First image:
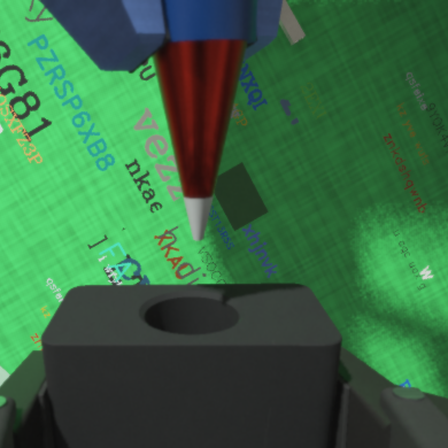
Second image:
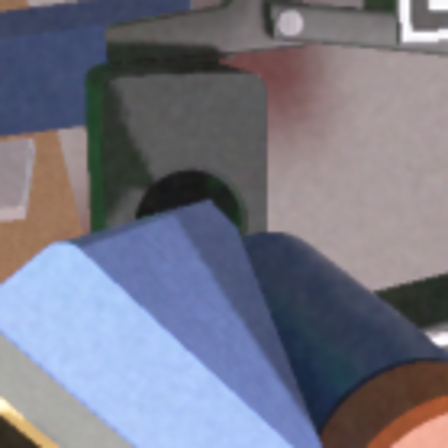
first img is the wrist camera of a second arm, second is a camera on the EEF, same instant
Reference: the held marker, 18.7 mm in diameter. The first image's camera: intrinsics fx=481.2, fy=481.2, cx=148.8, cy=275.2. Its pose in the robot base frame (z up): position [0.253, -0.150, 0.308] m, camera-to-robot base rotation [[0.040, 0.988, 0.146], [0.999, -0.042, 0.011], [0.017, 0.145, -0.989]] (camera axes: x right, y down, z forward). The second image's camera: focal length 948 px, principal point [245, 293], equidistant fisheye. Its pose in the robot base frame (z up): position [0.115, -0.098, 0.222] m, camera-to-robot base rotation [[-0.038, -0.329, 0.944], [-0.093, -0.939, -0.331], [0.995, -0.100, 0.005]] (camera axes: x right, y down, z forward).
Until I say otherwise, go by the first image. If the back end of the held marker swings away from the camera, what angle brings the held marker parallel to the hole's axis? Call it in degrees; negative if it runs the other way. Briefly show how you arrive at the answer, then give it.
If it were straight, the held marker would be seen about 74° from end-on
It's seen about 73° from end-on
Its back end leans 74 - 73 = 1° closer to the camera, so its leading end points farther from the camera
=> +1
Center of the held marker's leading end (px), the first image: [198, 239]
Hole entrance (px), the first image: [191, 310]
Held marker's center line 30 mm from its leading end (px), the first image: [198, 68]
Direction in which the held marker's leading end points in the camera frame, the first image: [0.04, 0.93, 0.37]
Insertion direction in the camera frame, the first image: [0.04, 0.94, 0.35]
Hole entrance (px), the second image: [189, 224]
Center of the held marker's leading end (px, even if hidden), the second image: [205, 237]
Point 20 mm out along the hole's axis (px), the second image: [213, 254]
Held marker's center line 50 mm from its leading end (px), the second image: [307, 348]
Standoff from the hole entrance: 14.8 mm
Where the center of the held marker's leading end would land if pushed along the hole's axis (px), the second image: [188, 216]
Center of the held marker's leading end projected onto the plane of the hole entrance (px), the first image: [198, 310]
